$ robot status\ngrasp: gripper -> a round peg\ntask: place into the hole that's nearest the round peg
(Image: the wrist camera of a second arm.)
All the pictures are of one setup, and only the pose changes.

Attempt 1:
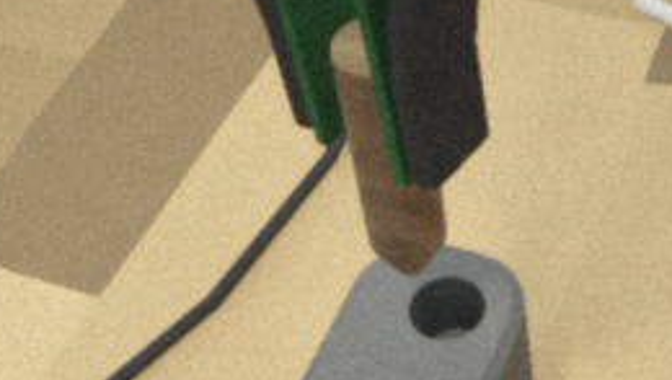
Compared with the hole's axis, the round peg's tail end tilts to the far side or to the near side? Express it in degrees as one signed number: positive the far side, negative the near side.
1
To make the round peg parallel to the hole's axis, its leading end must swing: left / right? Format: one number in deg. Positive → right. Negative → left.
1
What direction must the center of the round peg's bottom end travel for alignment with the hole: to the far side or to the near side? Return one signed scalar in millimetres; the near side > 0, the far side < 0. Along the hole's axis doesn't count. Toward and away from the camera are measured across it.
3.5
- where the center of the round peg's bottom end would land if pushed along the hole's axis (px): x=418, y=294

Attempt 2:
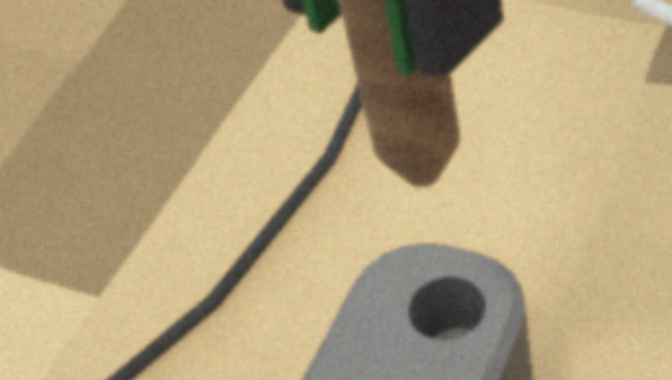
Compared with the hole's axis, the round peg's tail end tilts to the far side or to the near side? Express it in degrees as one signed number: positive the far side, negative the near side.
0
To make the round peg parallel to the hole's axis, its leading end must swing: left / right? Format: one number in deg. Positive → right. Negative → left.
-1
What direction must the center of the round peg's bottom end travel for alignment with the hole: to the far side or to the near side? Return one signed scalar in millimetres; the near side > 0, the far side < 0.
0.1
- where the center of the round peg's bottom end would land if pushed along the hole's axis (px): x=447, y=307

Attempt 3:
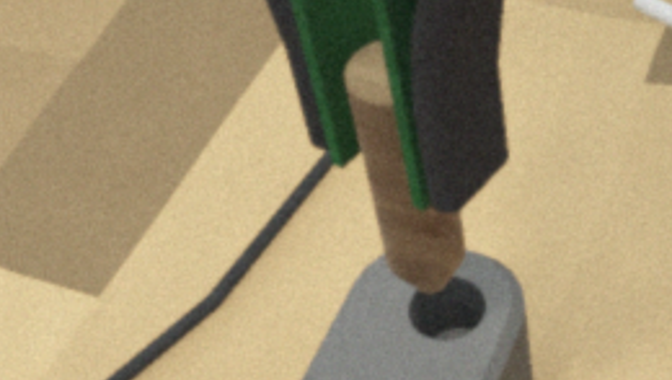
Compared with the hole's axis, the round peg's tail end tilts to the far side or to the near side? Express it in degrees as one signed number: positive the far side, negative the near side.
-1
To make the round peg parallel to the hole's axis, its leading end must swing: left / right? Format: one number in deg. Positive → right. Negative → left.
0
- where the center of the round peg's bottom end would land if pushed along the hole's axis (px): x=436, y=309

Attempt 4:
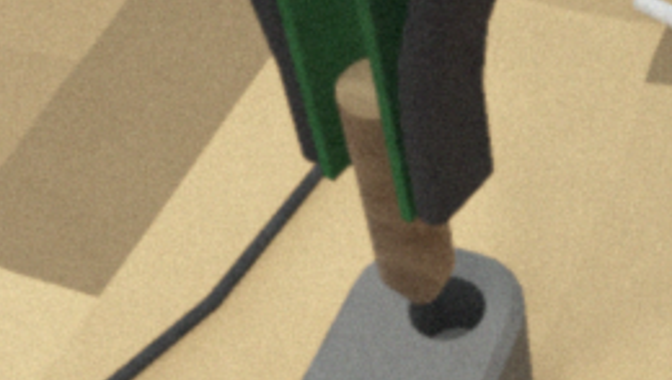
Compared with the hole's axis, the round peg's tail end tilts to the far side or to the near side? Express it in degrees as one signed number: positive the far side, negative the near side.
0
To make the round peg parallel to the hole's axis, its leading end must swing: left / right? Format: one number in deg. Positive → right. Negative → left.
0
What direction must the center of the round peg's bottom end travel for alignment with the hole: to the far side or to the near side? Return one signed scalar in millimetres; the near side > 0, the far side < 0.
2.3
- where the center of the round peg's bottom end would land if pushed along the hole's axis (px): x=424, y=300

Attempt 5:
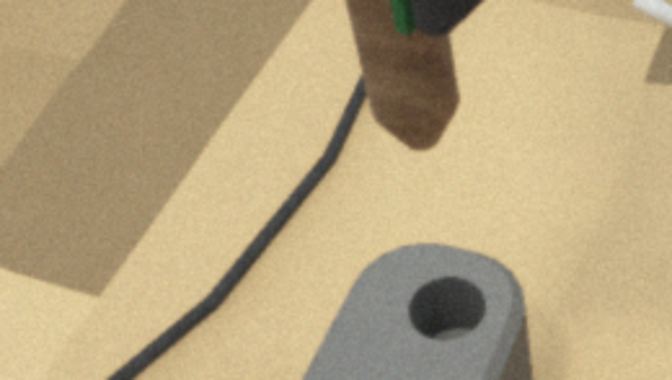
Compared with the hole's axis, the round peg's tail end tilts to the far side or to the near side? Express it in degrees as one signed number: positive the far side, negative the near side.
-1
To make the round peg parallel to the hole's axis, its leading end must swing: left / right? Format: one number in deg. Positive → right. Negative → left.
-1
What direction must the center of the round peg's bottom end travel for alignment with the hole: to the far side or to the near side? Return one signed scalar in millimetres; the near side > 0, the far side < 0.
2.4
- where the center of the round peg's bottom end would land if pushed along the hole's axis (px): x=449, y=294

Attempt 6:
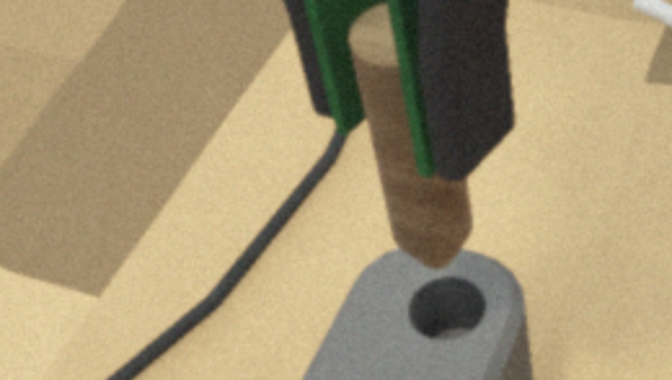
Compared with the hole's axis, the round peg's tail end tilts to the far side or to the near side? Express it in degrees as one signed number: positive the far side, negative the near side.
0
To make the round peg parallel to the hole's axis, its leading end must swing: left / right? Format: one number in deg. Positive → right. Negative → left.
0
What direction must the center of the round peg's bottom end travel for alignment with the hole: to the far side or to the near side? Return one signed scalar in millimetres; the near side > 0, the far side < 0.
0.0
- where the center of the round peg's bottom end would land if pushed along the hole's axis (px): x=447, y=308

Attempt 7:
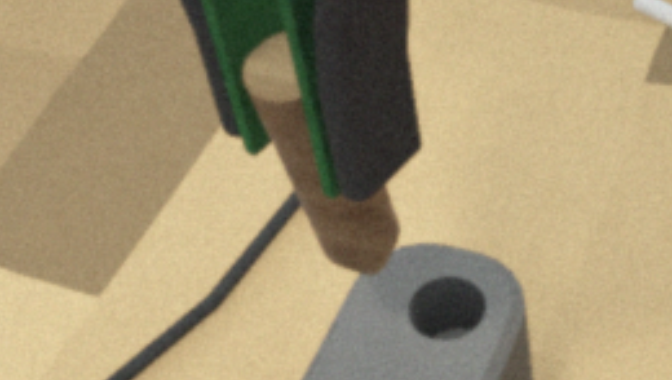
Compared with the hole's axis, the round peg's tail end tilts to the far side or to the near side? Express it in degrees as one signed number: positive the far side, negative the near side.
-3
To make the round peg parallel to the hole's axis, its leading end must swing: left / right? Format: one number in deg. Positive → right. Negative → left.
-5
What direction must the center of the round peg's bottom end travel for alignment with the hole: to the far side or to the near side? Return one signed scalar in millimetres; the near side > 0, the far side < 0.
3.9
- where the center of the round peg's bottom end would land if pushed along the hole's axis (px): x=381, y=301
